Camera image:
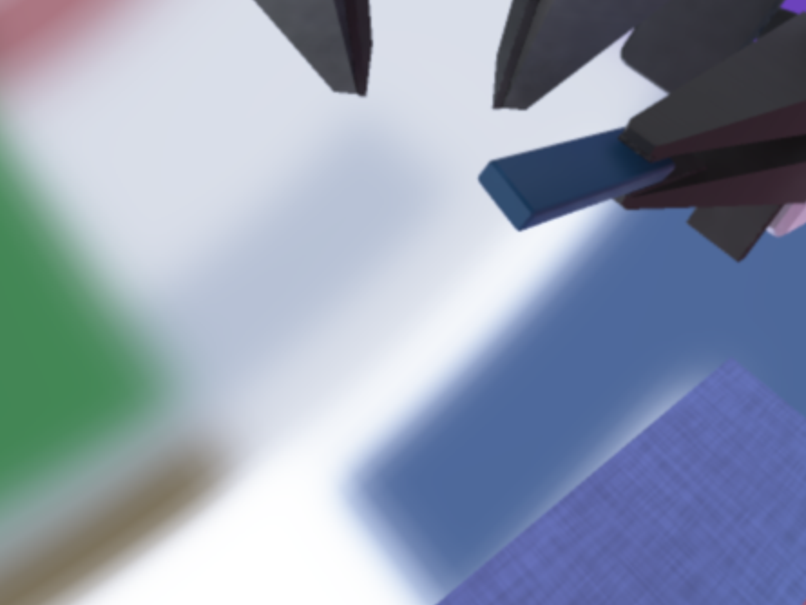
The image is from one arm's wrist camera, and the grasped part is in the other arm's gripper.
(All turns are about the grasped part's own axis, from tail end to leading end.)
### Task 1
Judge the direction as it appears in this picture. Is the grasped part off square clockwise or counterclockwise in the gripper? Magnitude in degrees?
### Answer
Clockwise, 12°
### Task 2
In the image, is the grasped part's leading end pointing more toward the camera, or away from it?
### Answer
Toward
